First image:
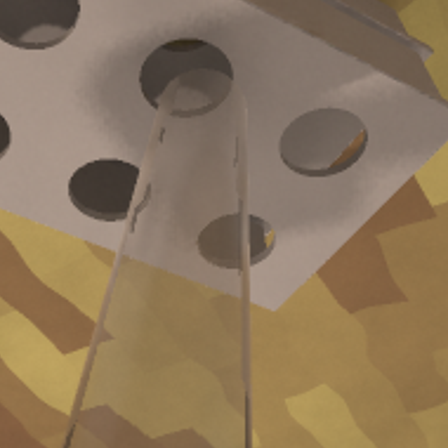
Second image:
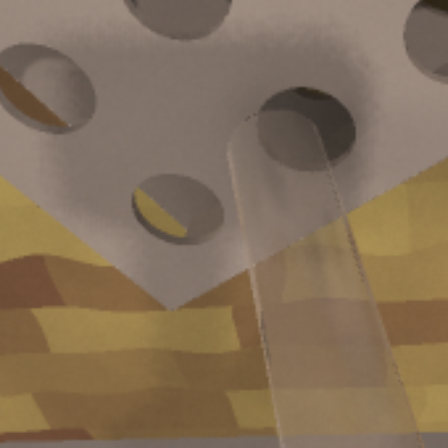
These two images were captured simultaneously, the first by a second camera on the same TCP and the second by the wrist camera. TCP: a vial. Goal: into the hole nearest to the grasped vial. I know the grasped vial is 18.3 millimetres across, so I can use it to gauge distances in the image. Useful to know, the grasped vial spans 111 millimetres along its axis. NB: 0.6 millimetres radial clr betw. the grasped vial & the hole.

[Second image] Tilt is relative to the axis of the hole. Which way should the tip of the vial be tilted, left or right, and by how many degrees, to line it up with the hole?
Right, 15 degrees
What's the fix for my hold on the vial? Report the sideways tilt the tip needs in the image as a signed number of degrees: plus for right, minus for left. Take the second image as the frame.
15°
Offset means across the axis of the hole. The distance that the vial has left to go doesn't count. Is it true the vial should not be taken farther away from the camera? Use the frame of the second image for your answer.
Yes
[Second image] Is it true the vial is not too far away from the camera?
No
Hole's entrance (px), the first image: (186, 79)
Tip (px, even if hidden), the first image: (202, 109)
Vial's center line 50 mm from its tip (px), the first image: (187, 228)
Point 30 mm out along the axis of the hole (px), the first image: (193, 172)
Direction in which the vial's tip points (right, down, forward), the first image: [0.12, -0.42, 0.90]
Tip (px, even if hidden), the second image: (274, 147)
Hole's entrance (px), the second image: (306, 131)
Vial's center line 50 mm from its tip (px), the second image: (322, 331)
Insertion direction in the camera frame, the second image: [0.02, -0.68, 0.73]
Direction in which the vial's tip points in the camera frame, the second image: [-0.25, -0.66, 0.71]
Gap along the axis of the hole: 4 mm
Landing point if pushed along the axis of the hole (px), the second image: (277, 135)
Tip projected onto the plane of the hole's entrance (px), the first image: (201, 98)
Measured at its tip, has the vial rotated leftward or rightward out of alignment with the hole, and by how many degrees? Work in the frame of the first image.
Rightward, 5°
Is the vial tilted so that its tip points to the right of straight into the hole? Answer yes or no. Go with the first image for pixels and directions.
yes
